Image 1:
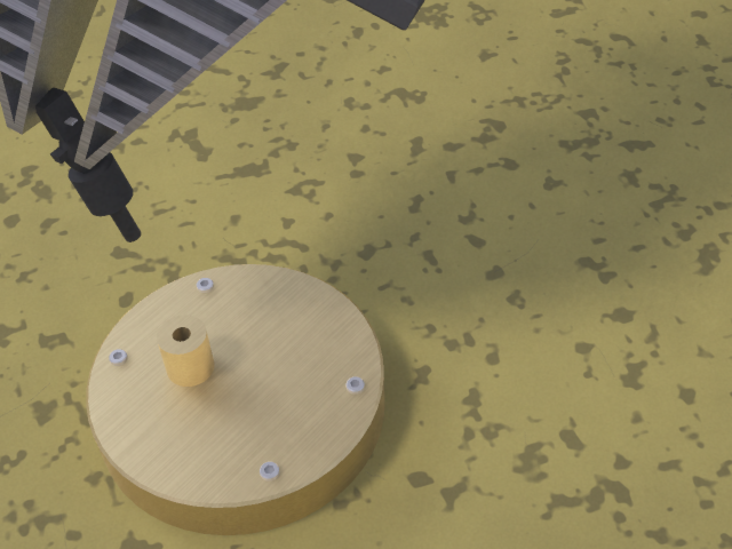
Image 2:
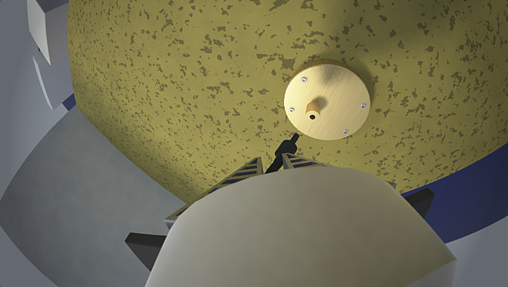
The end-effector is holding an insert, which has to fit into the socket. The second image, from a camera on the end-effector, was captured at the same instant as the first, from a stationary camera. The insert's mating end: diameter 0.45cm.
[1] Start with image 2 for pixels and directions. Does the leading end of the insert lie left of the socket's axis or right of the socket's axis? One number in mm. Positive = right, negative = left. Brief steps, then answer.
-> Leading end at (296, 135), socket at (312, 117)
Gap along the axis ≈ 31.5 mm
Pushed straight in, it lands at (301, 112)
Its miss has a component of 11.5 px left
Scale that way ≈ 1.12 px/mm
Offset = 11.5 / 1.12 = 10.3 mm
Answer: -10.3
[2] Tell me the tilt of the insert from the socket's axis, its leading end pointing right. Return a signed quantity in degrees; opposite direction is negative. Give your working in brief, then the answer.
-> Leading end at (296, 135)
30 mm back along its center line: (277, 163)
If it were straight, that would be at (289, 166)
The difference has a component of 12.4 px left
At about 1.54 px/mm, that's 12.4 / 1.54 = 8.1 mm
Its back end leans asin(8.1 / 30) = 16° that way, so its leading end points right
Answer: 16
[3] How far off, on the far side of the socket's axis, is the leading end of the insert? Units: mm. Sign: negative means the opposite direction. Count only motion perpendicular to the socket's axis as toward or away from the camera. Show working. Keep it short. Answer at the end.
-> Image 2: leading end at (296, 135), socket at (312, 117)
Image 1: leading end at (133, 236), socket at (181, 334)
Let g be the gap along the axis, d the offset away from image 2's camera, and s the offset to the right in image 2
s ≈ -10.3 mm
In image 2 it looks 15.1 mm out along the axis: 0.58 g + 0.81 d + 0.04 s = 15.1
In image 1 it looks 27.6 mm out along the axis: 0.64 g - 0.55 d - 0.53 s = 27.6
Solving: g = 31.6 mm, d = -3.5 mm
Answer: -3.5
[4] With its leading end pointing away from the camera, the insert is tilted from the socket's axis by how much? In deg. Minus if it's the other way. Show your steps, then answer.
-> Leading end at (296, 135)
30 mm back along its center line: (277, 163)
If it were straight, that would be at (289, 166)
The difference has a component of 0.9 px away from the camera
At about 0.96 px/mm, that's 0.9 / 0.96 = 0.9 mm
Its back end leans asin(0.9 / 30) = 2° that way, so its leading end points toward the camera
Answer: -2
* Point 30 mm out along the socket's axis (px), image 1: (161, 261)
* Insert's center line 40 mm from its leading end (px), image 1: (57, 112)
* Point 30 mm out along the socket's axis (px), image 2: (309, 139)
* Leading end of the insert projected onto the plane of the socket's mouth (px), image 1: (156, 314)
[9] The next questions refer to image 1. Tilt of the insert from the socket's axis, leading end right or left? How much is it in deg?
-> Right, 12°
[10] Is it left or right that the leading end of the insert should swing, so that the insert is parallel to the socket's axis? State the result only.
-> Left
